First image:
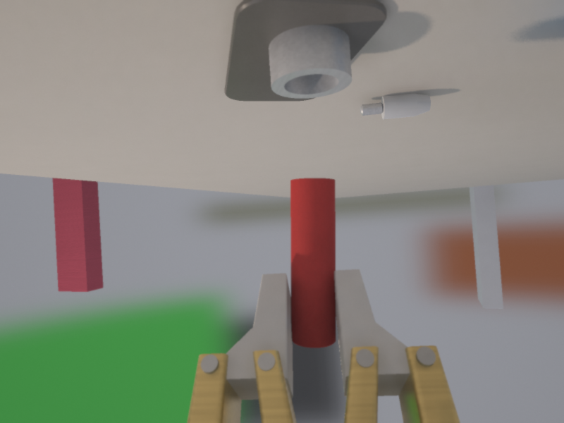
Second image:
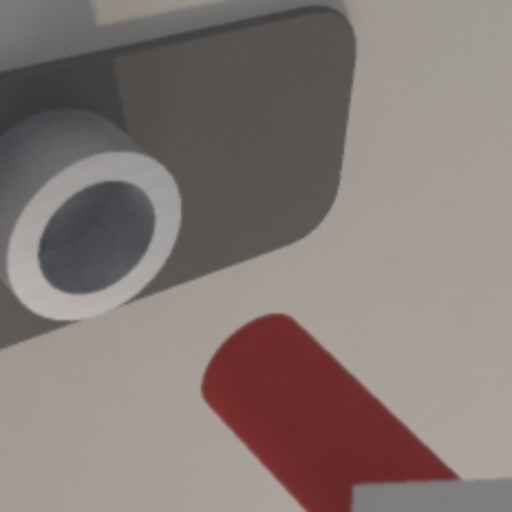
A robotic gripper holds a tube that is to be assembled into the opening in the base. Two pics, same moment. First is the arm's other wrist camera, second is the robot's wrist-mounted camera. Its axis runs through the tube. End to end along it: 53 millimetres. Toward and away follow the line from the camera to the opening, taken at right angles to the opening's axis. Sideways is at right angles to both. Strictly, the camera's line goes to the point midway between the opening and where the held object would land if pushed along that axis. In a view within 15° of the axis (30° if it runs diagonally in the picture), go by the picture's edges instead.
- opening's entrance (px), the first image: (311, 85)
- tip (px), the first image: (312, 180)
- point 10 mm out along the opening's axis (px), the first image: (313, 115)
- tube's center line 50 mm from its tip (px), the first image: (313, 332)
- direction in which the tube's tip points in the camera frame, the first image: [0.00, -1.00, 0.02]
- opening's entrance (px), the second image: (98, 238)
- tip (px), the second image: (251, 362)
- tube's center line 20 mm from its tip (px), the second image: (356, 468)
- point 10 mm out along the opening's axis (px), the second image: (138, 277)
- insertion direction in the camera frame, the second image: [-0.64, -0.54, 0.55]
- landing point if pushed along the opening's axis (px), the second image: (120, 236)
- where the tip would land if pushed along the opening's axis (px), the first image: (306, 88)

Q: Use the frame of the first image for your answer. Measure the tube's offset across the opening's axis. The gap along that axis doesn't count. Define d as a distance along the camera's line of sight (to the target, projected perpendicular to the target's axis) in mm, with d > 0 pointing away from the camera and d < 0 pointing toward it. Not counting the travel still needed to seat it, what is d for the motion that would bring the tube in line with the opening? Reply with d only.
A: -3

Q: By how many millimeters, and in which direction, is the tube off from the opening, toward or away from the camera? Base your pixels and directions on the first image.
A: 3 mm away from the camera

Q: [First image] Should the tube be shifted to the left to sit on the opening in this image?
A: No

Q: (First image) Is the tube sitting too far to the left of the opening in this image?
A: Yes
